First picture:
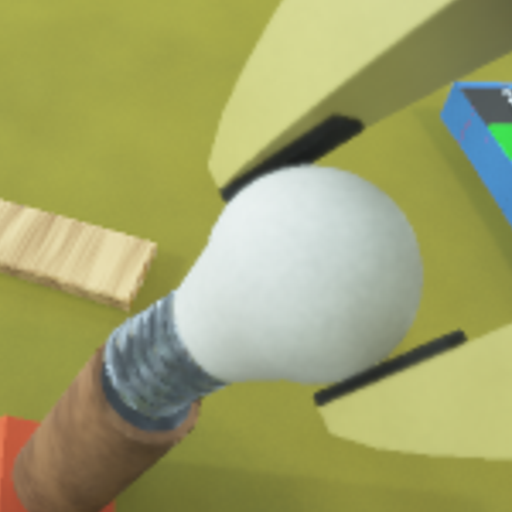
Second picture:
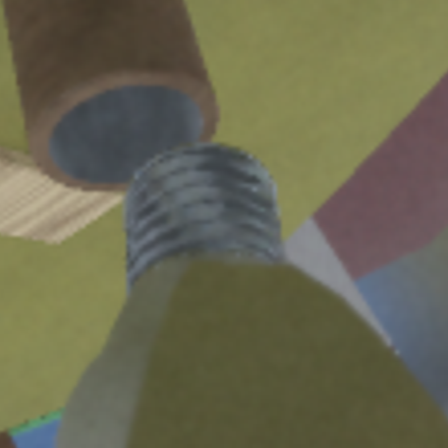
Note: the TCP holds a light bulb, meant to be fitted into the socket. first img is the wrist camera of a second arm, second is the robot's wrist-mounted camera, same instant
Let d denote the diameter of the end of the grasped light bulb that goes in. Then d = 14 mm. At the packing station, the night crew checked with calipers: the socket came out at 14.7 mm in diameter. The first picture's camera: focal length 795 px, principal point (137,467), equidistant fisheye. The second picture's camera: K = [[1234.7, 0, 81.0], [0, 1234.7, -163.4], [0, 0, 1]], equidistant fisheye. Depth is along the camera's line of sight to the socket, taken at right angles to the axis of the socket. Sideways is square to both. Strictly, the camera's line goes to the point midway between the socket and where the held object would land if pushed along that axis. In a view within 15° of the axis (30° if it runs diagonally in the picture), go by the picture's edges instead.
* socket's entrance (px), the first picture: (147,386)
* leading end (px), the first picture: (142,371)
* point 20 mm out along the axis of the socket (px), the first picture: (216,313)
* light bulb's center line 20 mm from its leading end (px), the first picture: (251,309)
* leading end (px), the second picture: (199,194)
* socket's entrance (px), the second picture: (126,136)
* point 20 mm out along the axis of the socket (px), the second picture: (173,317)
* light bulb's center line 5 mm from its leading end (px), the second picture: (203,233)
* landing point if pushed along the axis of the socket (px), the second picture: (180,131)
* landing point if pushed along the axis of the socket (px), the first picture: (119,397)
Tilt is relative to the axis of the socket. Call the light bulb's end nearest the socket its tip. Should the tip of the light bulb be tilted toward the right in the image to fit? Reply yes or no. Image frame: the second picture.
no
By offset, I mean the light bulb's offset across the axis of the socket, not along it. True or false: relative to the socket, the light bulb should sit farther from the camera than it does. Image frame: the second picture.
False
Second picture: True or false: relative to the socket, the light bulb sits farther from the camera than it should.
True
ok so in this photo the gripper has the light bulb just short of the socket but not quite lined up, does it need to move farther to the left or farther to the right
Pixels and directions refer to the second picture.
farther to the left
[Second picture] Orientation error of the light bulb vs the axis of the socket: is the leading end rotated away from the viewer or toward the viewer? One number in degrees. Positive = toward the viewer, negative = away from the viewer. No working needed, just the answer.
-12.8
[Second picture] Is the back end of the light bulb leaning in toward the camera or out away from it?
toward
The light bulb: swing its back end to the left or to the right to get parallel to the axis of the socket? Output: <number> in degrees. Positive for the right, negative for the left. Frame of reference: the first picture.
-13.4
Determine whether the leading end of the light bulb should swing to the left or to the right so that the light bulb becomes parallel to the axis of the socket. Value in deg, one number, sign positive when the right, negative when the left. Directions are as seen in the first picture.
13.4
